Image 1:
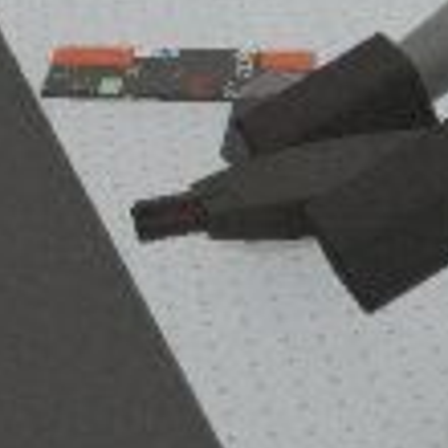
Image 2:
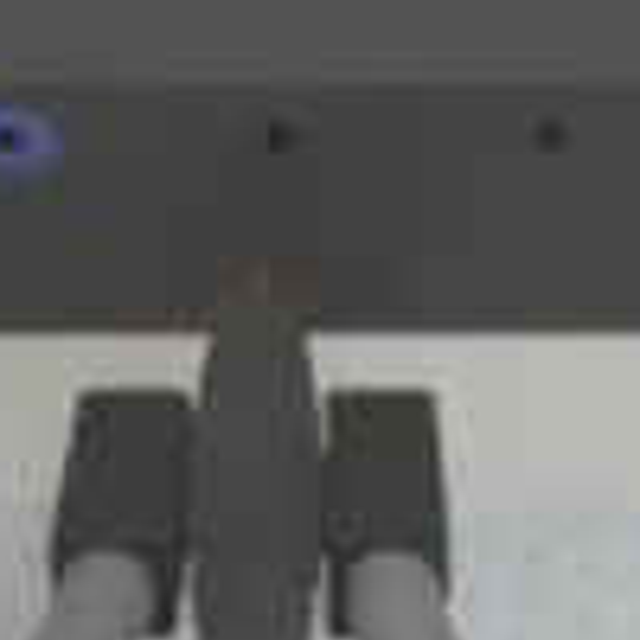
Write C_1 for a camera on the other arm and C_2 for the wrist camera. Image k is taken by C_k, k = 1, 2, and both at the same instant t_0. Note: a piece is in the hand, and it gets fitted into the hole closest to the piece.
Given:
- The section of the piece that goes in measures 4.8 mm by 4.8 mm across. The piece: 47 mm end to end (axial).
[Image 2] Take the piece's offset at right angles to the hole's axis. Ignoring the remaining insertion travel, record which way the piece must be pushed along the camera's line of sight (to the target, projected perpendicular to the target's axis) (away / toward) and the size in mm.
Toward, 5.4 mm
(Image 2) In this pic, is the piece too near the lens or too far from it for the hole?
Too far
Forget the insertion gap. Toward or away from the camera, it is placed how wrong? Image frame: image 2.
Too far away from the camera
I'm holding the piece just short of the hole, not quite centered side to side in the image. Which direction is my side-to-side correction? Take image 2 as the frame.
Rightward.
